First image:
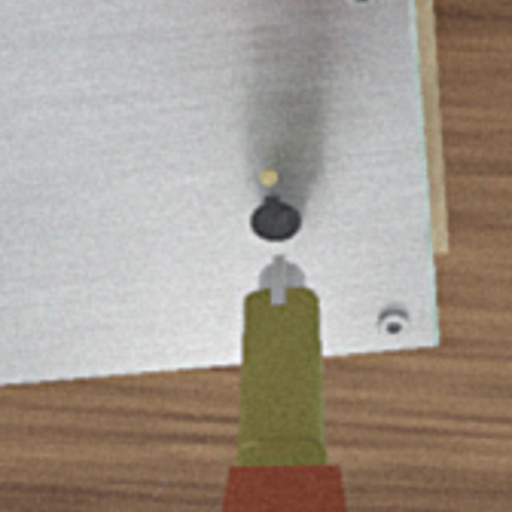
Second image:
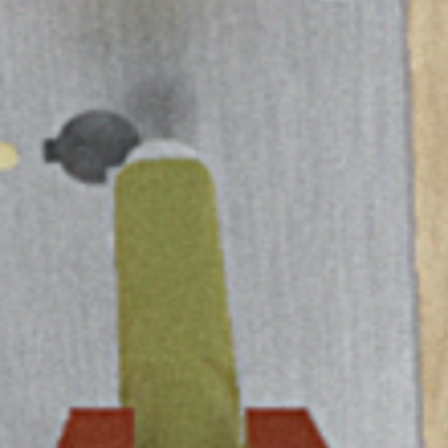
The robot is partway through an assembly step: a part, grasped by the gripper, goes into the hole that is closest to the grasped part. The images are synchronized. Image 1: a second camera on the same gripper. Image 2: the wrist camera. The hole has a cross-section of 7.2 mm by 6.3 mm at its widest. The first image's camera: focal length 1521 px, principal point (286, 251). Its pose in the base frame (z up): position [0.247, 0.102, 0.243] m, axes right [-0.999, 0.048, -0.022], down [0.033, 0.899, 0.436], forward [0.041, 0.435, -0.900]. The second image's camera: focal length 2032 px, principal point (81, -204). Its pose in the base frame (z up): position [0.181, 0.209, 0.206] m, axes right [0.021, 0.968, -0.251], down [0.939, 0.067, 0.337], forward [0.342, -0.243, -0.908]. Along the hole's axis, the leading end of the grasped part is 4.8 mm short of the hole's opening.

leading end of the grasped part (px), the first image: (282, 278)
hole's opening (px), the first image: (275, 222)
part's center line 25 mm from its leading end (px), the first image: (281, 436)
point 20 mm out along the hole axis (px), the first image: (275, 339)
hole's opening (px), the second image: (98, 147)
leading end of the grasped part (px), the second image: (162, 173)
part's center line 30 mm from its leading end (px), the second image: (182, 444)
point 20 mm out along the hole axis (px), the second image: (99, 302)
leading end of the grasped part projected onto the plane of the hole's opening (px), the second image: (160, 140)
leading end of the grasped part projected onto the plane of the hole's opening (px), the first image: (282, 251)
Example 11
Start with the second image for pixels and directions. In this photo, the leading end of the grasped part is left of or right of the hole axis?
right
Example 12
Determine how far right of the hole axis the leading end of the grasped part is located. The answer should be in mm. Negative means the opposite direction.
+5
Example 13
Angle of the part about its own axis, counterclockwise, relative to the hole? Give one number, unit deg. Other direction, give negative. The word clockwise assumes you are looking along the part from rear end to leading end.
-0.3
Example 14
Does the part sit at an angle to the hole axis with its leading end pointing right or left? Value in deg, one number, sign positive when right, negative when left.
-0.2
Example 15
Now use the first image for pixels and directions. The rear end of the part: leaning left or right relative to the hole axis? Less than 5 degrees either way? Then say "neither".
neither
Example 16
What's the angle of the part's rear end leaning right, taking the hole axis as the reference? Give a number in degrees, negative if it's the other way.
-0.4
